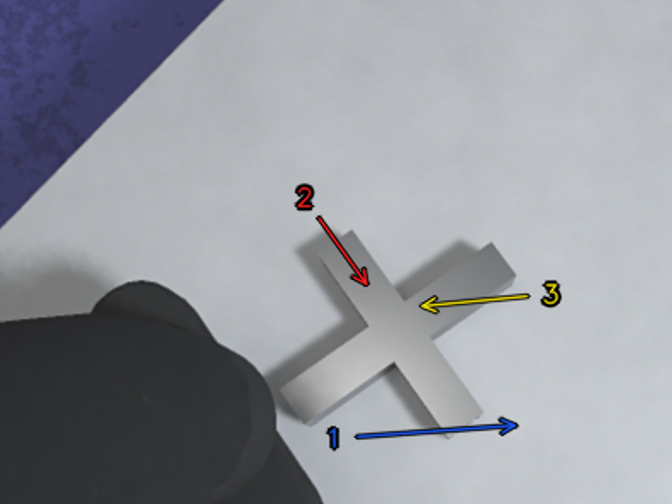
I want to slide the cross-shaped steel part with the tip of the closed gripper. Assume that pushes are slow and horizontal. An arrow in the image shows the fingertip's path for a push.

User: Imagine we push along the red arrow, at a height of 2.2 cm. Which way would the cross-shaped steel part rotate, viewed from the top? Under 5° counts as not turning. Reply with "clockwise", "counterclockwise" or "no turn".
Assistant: no turn
